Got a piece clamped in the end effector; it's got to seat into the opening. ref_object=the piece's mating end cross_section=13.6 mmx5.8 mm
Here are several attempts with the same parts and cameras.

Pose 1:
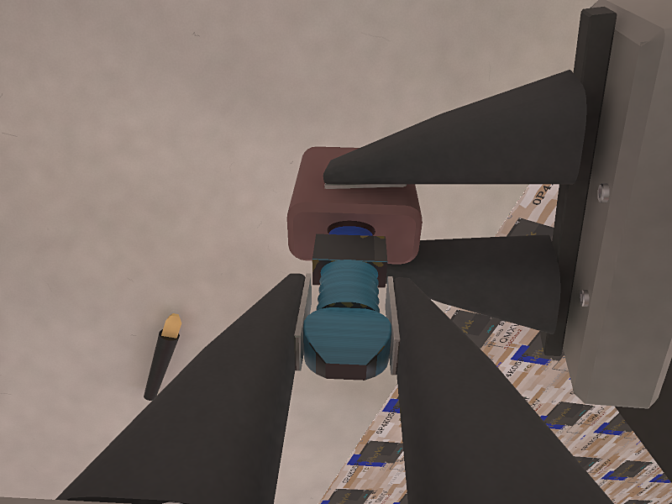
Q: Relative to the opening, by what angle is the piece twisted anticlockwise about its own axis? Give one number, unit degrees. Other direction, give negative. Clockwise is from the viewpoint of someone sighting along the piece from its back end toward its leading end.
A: 0

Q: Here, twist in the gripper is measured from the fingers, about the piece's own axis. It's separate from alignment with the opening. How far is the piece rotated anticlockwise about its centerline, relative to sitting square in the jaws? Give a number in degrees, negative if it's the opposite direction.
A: 0

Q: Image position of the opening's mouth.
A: (351, 230)

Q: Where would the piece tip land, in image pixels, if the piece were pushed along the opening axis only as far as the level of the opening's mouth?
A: (350, 230)

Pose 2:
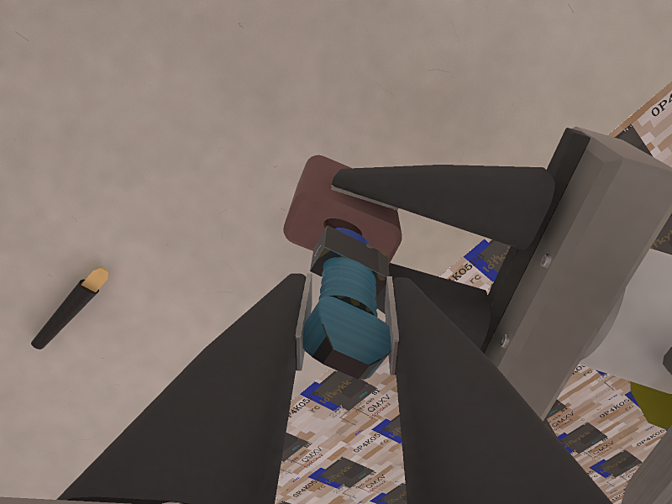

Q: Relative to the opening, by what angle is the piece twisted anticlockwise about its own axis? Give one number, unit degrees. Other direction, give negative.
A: -5

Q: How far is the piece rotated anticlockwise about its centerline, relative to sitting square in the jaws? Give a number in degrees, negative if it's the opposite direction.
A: -27

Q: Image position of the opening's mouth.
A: (343, 229)

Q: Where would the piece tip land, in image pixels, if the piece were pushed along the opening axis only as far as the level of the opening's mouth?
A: (352, 209)

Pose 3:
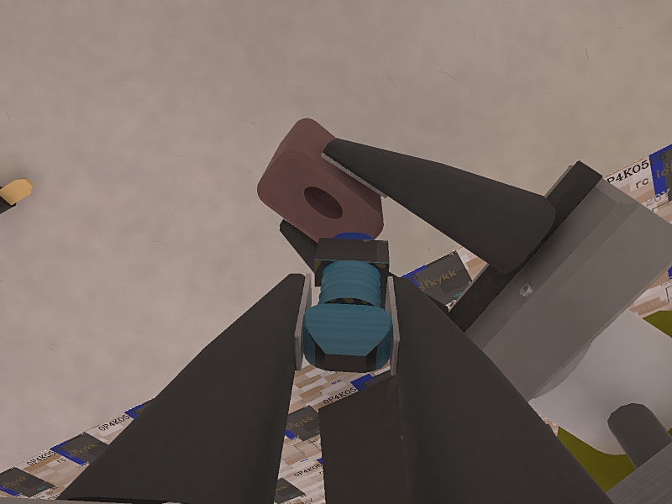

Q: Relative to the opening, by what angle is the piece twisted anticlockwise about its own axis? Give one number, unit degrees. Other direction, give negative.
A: 38

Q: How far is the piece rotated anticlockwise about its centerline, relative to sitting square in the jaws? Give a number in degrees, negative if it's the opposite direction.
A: 0

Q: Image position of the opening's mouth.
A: (323, 203)

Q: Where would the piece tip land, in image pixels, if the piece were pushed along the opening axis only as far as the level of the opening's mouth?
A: (354, 225)

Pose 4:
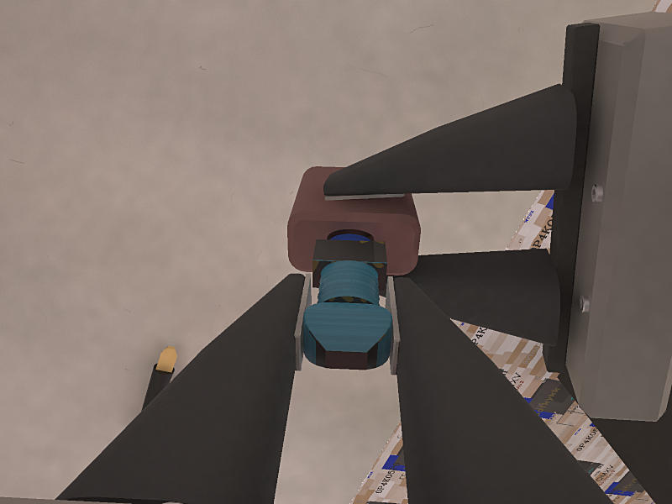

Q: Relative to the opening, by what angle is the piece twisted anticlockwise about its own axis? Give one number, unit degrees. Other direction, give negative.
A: 0

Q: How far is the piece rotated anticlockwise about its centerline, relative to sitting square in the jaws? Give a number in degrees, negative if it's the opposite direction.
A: 0

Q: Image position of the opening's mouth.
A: (350, 239)

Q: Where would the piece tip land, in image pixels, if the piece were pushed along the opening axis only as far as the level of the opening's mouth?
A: (350, 239)

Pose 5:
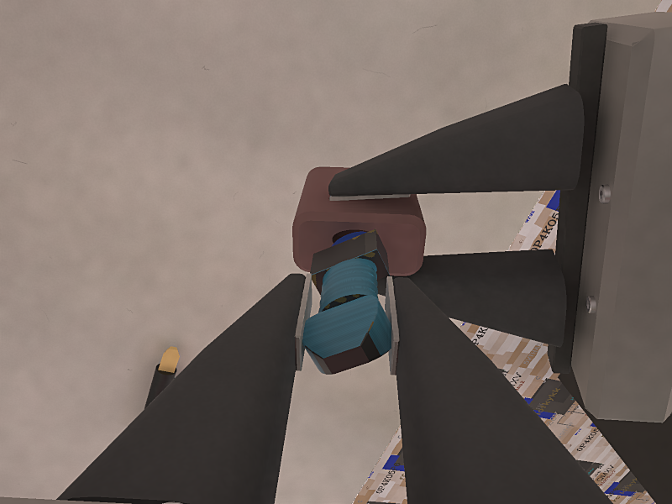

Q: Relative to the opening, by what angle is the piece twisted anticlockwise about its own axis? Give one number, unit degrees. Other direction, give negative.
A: 26

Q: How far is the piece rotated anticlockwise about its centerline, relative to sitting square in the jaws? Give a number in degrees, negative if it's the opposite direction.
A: 26

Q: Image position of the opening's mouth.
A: (355, 240)

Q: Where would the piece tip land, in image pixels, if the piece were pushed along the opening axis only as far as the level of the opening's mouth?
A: (350, 240)

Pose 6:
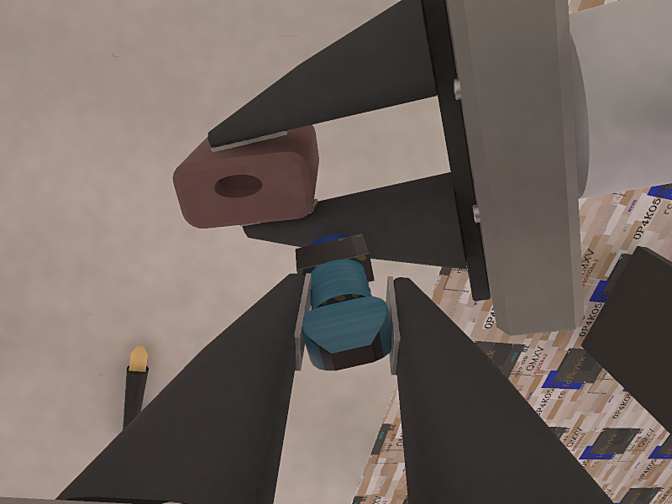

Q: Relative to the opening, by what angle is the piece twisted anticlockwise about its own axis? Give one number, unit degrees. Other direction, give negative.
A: 5

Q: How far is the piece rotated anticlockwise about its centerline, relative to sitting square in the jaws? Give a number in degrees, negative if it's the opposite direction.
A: 12

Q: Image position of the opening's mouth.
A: (238, 186)

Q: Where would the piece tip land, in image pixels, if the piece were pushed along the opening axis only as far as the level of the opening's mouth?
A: (329, 236)

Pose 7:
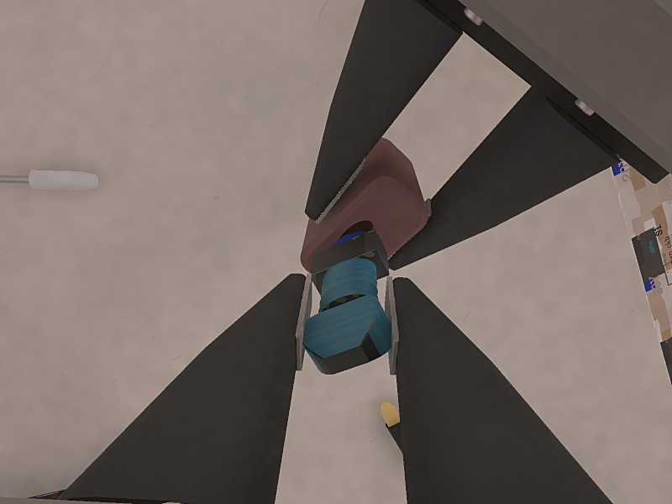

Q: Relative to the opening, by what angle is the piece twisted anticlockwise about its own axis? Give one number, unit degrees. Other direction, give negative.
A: -22

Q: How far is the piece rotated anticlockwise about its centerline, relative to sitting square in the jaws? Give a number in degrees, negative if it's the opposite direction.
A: 27

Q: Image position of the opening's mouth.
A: (354, 238)

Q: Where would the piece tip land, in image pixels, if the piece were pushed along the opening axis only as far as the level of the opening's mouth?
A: (350, 241)

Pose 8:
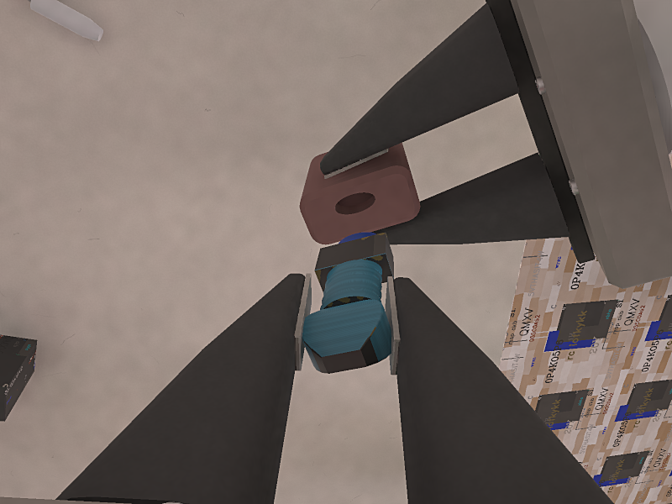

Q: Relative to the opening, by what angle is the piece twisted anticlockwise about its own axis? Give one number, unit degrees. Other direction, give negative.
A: -1

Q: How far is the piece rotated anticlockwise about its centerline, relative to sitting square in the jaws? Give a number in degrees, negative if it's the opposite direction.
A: 19

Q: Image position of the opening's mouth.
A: (354, 203)

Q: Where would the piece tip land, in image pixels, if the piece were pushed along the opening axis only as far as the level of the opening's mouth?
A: (358, 207)
